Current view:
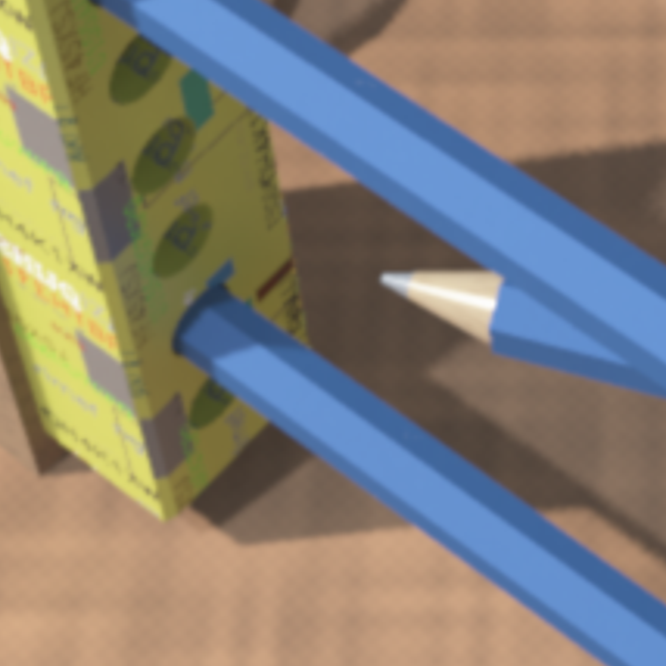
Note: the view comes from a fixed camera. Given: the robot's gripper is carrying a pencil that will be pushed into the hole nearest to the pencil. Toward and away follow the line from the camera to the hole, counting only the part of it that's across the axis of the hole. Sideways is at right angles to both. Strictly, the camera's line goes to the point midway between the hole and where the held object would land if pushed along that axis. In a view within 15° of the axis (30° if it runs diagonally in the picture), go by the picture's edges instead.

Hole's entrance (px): (163, 155)
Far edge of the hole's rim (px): (181, 168)
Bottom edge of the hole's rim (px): (136, 193)
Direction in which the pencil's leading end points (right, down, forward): [-0.95, -0.20, 0.26]
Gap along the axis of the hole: 3.2 cm
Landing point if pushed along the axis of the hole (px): (176, 135)
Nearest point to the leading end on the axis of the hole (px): (370, 299)
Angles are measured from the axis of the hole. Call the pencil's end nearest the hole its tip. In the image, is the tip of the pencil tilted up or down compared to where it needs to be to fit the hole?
down
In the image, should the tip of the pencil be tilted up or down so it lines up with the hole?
up
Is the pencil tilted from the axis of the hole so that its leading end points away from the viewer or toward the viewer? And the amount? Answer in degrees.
Toward, 4°
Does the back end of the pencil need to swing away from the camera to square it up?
No
